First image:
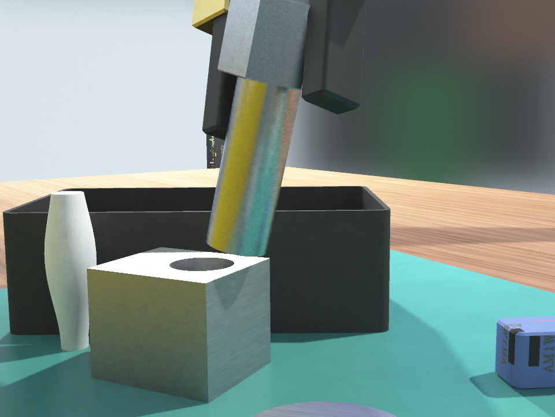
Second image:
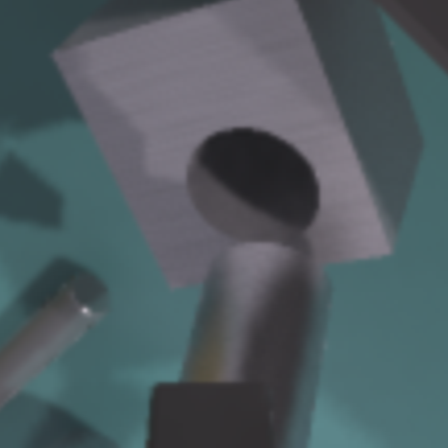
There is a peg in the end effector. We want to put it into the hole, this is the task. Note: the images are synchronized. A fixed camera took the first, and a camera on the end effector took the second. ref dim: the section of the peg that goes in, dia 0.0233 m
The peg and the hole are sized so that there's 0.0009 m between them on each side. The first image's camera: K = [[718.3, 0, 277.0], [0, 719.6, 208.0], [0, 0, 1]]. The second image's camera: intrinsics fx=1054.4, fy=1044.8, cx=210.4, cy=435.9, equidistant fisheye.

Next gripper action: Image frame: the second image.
Tilt the peg's tail end 10 degrees left and 9 degrees to the near side, pivoting on its tip. Move the peg 10 mm left and 12 mm to the near side. Then slide it straight in.
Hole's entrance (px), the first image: [201, 263]
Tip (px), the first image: [236, 245]
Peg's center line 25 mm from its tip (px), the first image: [249, 181]
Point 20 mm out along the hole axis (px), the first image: [200, 212]
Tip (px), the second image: [269, 286]
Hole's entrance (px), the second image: [252, 188]
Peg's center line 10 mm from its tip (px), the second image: [260, 328]
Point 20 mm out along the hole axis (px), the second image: [219, 249]
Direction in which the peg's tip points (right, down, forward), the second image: [0.19, -0.83, 0.52]
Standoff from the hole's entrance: 9 mm
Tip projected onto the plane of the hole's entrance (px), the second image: [280, 259]
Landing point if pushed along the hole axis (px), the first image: [236, 268]
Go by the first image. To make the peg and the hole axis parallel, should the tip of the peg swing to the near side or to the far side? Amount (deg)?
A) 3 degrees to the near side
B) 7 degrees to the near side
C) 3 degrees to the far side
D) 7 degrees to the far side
B
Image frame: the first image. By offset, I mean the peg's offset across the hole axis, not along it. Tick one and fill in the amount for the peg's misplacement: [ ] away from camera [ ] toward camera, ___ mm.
Toward camera, 9 mm
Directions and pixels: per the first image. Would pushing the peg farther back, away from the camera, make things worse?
No
